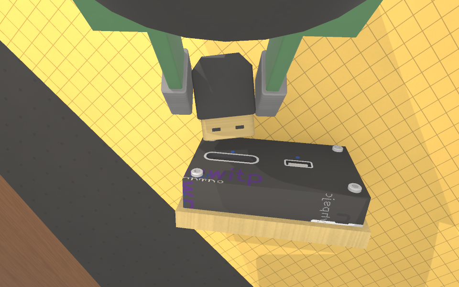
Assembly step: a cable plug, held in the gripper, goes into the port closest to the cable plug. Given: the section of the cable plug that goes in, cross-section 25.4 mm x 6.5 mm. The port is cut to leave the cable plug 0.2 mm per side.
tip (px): (229, 137)
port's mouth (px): (231, 157)
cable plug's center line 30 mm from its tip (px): (222, 74)
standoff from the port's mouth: 12.0 mm
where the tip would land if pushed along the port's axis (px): (228, 158)
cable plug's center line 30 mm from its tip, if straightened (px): (231, 75)

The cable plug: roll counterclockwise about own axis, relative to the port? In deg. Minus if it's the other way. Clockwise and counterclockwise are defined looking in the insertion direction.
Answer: 8

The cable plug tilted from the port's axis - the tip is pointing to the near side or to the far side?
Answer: near side

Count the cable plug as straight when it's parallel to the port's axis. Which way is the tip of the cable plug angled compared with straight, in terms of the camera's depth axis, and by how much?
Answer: Toward the camera, 9°

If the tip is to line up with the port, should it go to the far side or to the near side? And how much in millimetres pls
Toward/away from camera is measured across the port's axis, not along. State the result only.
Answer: far side, 1.1 mm

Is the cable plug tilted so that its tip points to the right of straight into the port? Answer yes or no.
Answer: yes

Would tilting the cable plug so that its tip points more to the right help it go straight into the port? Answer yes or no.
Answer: no
